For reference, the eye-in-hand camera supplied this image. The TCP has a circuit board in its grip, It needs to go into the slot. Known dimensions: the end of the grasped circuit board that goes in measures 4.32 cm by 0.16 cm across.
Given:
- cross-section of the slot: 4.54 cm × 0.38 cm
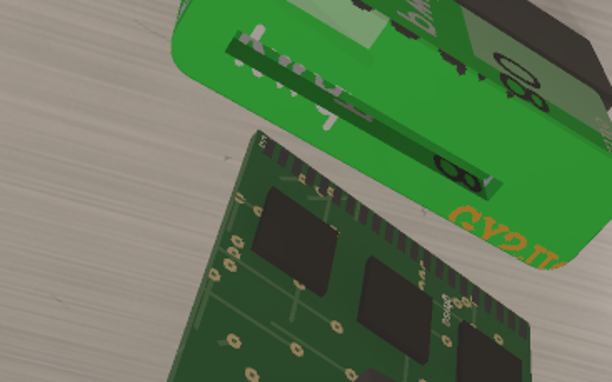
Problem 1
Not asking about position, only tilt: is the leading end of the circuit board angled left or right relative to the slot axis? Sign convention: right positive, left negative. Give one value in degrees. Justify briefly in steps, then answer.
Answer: Leading end at (396, 233)
20 mm back along its center line: (383, 340)
If it were straight, that would be at (407, 338)
The difference has a component of 24.8 px left
At about 9.25 px/mm, that's 24.8 / 9.25 = 2.7 mm
Its back end leans asin(2.7 / 20) = 8° that way, so its leading end points right
=> 8
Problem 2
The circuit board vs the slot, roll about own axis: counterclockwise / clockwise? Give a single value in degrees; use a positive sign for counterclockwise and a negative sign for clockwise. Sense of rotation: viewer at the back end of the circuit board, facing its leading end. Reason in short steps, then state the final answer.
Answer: Across its leading end, its midline runs from (256, 133) to (523, 324)
Matched to the slot, that would run from (248, 144) to (533, 316)
So it's rolled about 5° clockwise
=> -5
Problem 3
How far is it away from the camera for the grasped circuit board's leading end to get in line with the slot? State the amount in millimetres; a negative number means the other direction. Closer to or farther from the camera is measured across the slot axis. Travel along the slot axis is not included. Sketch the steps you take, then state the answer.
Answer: Leading end at (396, 233), slot at (369, 120)
Gap along the axis ≈ 26.7 mm
Pushed straight in, it lands at (385, 128)
Its miss has a component of 9.6 px farther from the camera
Scale that way ≈ 6.22 px/mm
Offset = 9.6 / 6.22 = 1.5 mm
=> -1.5
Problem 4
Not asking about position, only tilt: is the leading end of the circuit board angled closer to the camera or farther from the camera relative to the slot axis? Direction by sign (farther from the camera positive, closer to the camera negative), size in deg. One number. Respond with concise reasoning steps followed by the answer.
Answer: If it were straight, the circuit board would be seen about 35° from end-on
It's seen about 36° from end-on
Its back end leans 36 - 35 = 1° farther from the camera, so its leading end points closer to the camera
=> -1
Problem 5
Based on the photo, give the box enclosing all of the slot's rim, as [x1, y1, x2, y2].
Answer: [224, 29, 504, 201]
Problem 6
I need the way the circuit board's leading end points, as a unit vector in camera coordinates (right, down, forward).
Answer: [0.15, -0.63, 0.76]
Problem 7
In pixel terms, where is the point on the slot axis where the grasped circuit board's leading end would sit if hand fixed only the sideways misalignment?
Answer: (378, 225)
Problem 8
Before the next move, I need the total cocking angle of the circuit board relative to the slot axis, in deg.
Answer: 8
